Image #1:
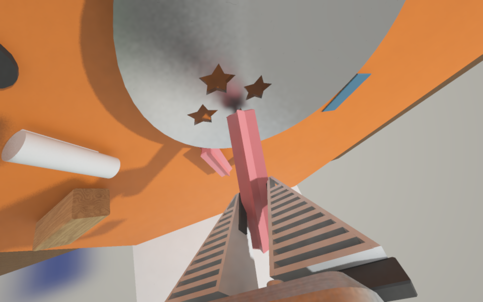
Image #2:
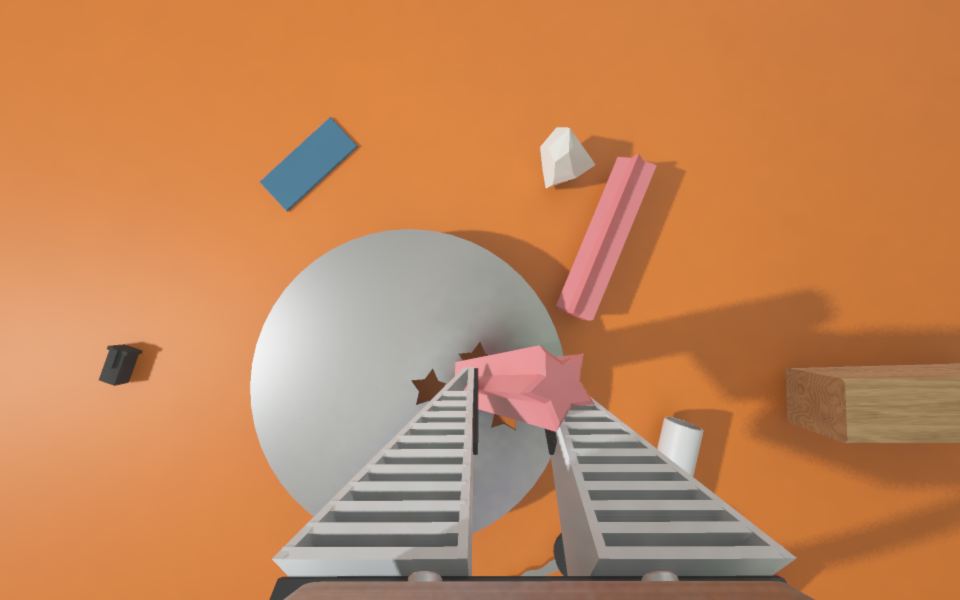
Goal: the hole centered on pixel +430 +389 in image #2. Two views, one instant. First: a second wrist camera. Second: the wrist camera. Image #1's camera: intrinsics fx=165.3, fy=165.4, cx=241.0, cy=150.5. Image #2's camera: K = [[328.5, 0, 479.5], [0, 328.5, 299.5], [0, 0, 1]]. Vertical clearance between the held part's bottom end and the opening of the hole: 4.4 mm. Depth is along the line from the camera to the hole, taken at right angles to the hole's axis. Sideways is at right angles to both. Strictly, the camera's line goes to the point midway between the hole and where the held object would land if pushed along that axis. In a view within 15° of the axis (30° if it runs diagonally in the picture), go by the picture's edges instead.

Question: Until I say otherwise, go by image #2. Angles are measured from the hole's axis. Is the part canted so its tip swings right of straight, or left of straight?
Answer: Left
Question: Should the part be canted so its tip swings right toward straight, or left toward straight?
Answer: Right
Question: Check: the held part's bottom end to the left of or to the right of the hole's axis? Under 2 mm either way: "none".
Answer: right
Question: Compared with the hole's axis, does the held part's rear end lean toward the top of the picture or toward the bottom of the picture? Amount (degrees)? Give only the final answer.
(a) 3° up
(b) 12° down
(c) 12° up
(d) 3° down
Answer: c
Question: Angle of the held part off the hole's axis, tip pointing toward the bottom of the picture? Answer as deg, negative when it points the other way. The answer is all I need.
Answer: +12
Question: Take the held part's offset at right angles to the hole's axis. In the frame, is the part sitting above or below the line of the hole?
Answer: Above
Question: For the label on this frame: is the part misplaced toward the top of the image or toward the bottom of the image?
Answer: Top
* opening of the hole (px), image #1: [256, 89]
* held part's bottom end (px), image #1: [241, 113]
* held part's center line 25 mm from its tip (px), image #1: [247, 148]
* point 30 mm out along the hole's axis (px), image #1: [277, 126]
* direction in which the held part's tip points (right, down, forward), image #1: [-0.18, -0.98, 0.11]
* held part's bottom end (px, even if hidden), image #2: [464, 381]
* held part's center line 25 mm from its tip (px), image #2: [480, 382]
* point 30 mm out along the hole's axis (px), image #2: [418, 407]
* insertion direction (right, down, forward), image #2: [0.01, 0.02, 1.00]
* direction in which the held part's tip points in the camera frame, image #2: [-0.30, 0.22, 0.93]
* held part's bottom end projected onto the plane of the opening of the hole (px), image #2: [465, 379]
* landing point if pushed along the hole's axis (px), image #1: [239, 108]
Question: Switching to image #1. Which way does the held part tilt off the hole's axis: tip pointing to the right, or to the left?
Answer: right
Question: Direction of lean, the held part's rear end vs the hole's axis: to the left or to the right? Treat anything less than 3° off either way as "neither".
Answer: left
